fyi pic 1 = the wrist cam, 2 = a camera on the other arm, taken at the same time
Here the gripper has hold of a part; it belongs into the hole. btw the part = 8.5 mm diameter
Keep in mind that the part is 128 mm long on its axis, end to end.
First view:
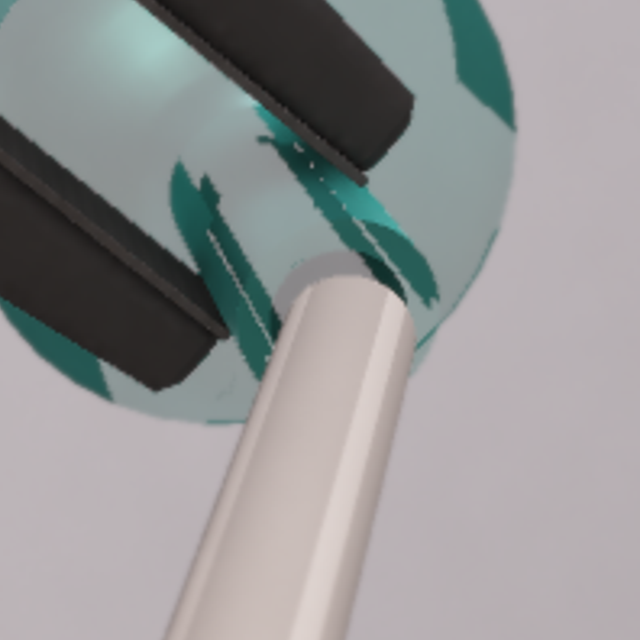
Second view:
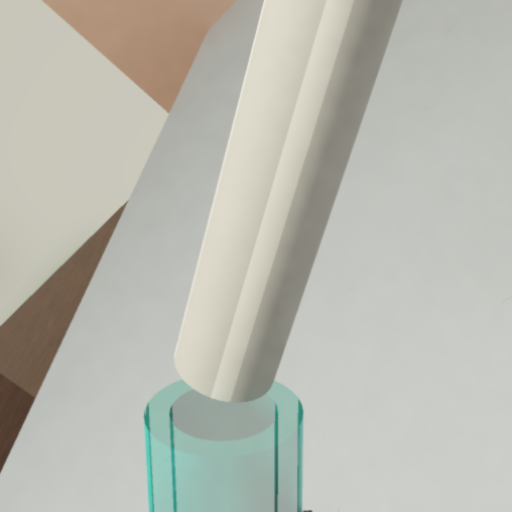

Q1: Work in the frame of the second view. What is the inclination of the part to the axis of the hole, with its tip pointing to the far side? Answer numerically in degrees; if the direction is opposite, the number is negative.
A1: 12.5
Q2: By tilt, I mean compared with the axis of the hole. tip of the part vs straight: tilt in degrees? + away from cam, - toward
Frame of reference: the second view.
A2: +12.5°
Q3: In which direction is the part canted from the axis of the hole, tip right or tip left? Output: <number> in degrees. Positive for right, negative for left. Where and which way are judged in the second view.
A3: -14.0
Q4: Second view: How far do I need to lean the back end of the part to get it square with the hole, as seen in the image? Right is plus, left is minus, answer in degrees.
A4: -14.0°
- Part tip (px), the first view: (348, 337)
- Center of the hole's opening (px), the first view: (338, 316)
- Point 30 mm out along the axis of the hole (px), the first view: (454, 492)
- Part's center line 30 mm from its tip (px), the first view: (285, 543)
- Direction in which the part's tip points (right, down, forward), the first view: [0.28, -0.41, 0.87]
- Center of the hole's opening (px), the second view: (223, 410)
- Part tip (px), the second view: (224, 365)
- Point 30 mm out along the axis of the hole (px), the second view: (216, 49)
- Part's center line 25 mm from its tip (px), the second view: (307, 83)
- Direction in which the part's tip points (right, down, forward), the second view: [-0.24, 0.86, 0.45]
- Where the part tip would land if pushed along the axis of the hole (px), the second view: (225, 411)
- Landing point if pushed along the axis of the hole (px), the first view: (334, 316)
